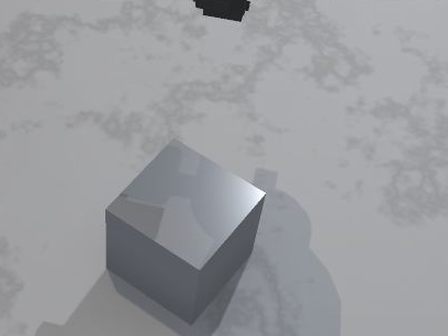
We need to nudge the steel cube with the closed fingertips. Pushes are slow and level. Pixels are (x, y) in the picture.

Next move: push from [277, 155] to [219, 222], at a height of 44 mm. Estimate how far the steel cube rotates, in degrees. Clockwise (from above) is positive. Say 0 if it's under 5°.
33
